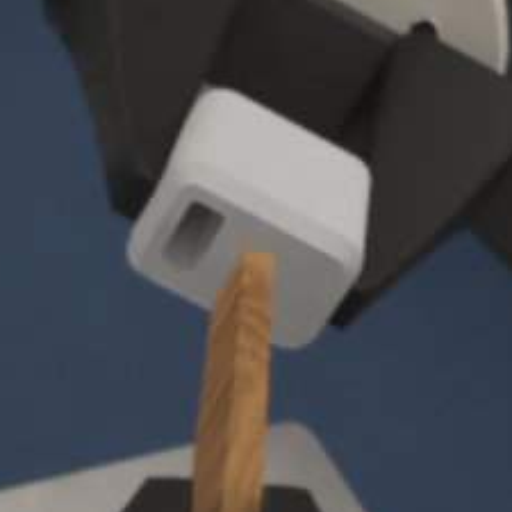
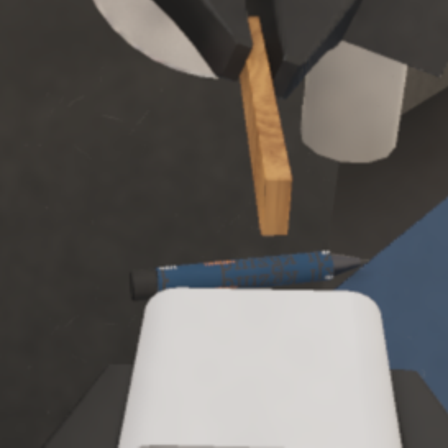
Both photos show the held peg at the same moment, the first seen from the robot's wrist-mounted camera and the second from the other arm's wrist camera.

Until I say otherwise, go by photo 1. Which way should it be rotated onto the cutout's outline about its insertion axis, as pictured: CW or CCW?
CW

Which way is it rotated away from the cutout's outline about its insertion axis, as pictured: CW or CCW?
CCW

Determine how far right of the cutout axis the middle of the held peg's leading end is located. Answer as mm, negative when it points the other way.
7

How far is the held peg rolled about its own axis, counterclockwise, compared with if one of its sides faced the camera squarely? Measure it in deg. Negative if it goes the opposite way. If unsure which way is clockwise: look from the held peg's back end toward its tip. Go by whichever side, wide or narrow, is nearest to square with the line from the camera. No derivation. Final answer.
-20

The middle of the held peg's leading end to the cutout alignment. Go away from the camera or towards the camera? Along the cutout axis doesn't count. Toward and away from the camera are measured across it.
away

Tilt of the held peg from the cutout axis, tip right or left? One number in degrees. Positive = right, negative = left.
-6

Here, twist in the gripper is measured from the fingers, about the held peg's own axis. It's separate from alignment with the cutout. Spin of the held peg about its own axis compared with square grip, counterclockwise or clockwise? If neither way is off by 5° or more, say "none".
clockwise
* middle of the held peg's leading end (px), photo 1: [243, 281]
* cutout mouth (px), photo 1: [191, 238]
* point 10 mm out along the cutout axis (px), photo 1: [174, 288]
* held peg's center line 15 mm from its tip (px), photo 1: [234, 382]
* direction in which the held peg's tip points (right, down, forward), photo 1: [0.02, -0.39, 0.92]
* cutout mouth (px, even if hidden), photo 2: [321, 340]
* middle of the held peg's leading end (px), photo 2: [276, 207]
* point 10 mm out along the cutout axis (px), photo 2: [317, 279]
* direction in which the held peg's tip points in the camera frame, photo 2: [0.08, 0.39, -0.92]
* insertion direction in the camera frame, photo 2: [-0.02, 0.39, -0.92]
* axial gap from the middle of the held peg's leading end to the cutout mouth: 14 mm
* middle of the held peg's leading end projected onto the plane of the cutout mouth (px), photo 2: [276, 285]
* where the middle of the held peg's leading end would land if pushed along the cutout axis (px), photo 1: [260, 210]

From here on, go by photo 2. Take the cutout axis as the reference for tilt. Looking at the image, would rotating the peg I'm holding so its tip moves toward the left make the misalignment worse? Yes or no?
No

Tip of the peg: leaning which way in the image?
Right
